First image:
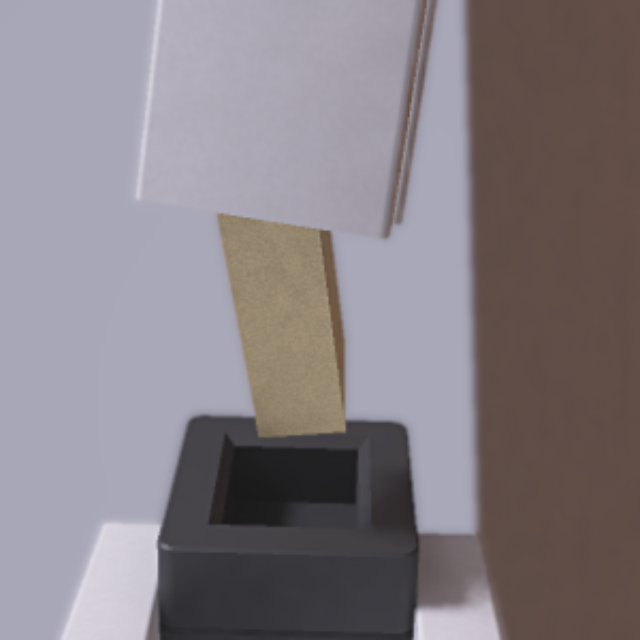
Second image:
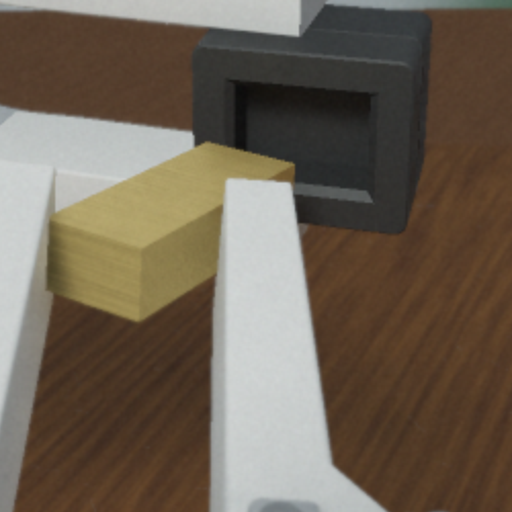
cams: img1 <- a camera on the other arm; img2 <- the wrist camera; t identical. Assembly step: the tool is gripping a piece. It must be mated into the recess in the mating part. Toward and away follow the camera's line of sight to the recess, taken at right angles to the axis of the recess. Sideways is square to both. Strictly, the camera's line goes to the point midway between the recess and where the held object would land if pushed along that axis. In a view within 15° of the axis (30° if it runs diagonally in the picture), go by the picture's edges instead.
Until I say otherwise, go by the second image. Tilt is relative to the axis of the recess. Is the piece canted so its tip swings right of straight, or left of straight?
Right
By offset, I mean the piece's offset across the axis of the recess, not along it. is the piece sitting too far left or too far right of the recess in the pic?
too far left
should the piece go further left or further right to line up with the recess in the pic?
further right
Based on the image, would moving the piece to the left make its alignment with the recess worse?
Yes
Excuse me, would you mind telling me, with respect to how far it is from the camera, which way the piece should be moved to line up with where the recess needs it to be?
Nearer the camera
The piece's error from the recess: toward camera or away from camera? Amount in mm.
Away from camera, 3.0 mm.
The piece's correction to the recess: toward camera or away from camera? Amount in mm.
Toward camera, 3.0 mm.
